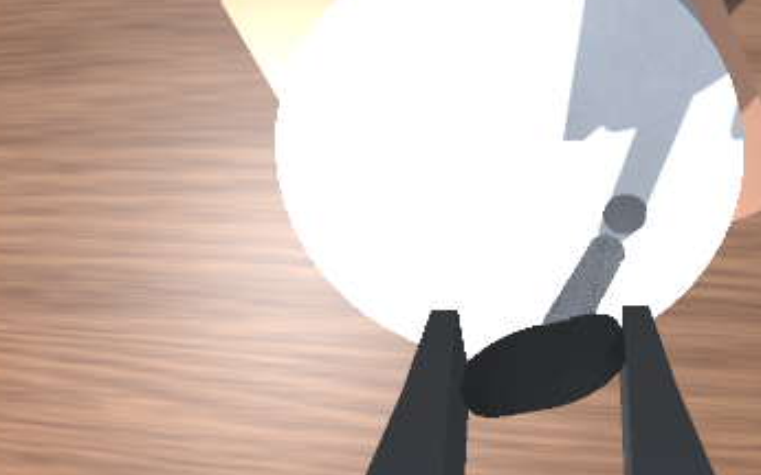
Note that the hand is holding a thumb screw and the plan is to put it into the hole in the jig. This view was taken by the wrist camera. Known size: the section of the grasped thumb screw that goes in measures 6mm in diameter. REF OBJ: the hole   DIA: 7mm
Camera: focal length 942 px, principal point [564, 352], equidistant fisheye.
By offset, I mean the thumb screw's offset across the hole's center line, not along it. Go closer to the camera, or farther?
Closer.
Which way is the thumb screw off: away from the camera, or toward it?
away
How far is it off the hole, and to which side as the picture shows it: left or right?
3.3 mm to the left
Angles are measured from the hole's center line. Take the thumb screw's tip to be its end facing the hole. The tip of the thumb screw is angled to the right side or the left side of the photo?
It is angled to the right side.
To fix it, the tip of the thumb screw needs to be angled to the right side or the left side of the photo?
It needs to be angled to the left side.
